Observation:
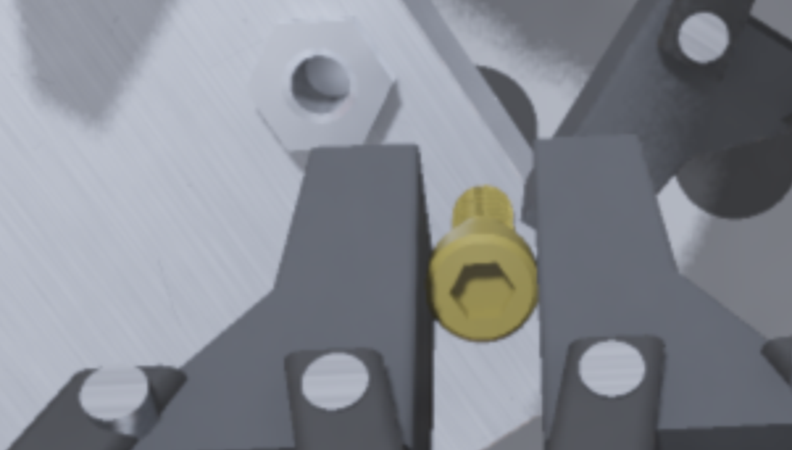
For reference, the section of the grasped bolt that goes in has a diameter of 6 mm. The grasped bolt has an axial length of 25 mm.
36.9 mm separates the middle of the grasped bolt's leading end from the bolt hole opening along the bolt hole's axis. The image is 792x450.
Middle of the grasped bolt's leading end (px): (483, 213)
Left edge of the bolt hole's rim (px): (289, 86)
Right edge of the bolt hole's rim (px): (349, 85)
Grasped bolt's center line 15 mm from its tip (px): (482, 257)
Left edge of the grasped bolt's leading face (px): (452, 214)
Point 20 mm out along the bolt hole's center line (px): (294, 115)
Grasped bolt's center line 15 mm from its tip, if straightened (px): (478, 253)
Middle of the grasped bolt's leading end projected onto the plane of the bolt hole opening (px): (492, 142)
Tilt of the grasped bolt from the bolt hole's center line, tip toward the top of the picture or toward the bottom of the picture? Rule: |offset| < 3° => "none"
none
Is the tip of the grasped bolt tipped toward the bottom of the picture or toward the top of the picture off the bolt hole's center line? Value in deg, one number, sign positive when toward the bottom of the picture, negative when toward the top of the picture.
-1
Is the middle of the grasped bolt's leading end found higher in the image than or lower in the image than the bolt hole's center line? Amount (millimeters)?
7 mm lower
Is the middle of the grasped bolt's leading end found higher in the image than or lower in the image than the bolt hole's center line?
Lower
